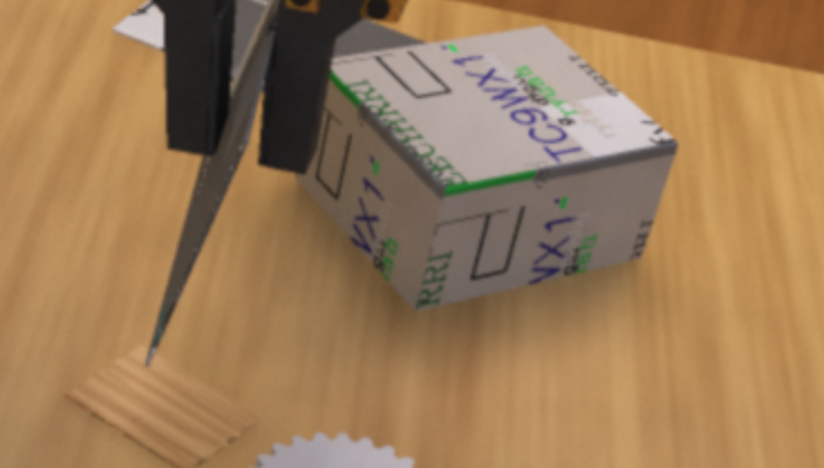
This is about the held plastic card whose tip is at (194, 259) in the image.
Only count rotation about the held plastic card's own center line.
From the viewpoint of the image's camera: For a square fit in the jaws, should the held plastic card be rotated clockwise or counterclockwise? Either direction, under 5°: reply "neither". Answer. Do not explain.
counterclockwise
